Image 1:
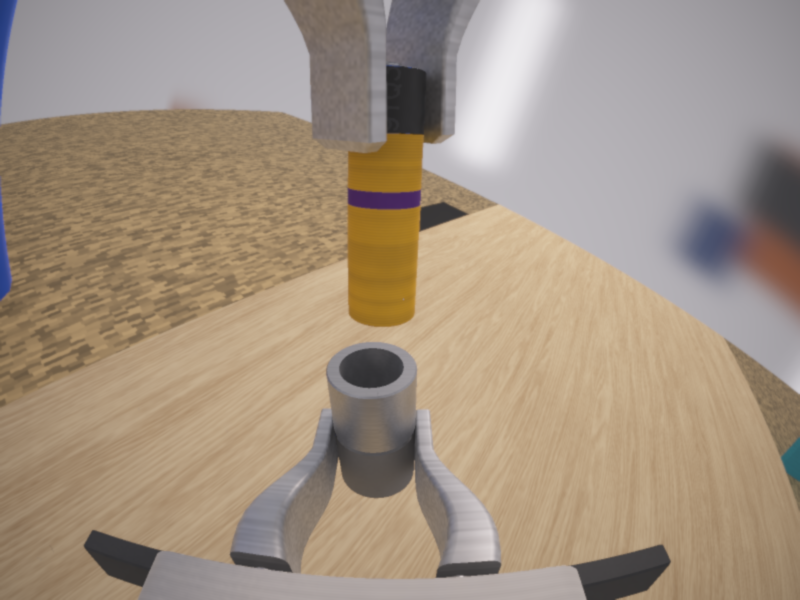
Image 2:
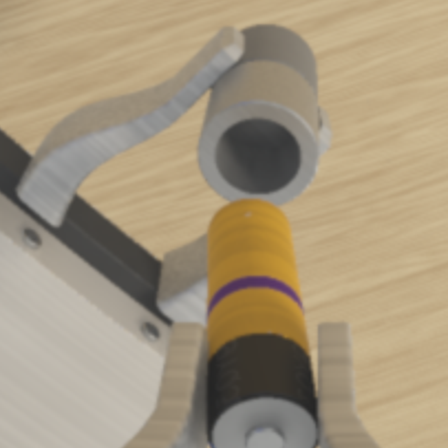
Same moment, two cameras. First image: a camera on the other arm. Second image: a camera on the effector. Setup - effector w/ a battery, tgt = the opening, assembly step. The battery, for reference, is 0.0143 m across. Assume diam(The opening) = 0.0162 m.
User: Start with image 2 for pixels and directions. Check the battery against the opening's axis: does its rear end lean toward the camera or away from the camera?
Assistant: Toward
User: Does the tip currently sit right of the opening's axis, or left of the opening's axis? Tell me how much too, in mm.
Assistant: Left, 0.2 mm
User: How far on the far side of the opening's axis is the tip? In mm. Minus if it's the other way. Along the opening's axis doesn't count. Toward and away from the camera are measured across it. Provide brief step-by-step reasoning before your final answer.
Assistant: Image 2: tip at (249, 233), opening at (258, 157)
Image 1: tip at (381, 313), opening at (371, 366)
Let g be the gap along the axis, d the offset away from image 2's camera, and s the offset to the right in image 2
s ≈ -0.2 mm
In image 2 it looks 13.2 mm out along the axis: 0.48 g + 0.88 d = 13.2
In image 1 it looks 11.4 mm out along the axis: 0.79 g - 0.51 d + 0.34 s = 11.4
Solving: g = 17.9 mm, d = 5.2 mm
Answer: 5.2
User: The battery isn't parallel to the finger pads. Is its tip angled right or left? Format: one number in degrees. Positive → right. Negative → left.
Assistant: -5
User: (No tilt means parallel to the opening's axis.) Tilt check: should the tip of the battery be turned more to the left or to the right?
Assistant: right
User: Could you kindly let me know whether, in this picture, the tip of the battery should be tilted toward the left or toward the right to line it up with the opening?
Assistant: The tip should be tilted toward the right.
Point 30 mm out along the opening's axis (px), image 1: (366, 254)
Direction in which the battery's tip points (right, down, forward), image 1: [-0.04, 0.92, 0.40]
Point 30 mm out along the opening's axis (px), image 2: (248, 247)
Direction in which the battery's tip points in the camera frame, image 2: [-0.07, -0.34, 0.94]
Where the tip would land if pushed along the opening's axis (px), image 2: (254, 181)
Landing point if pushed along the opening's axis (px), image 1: (383, 377)
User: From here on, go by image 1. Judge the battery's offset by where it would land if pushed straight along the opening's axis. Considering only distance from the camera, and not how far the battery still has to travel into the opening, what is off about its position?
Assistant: It is too close to the camera
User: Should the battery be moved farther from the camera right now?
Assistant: Yes
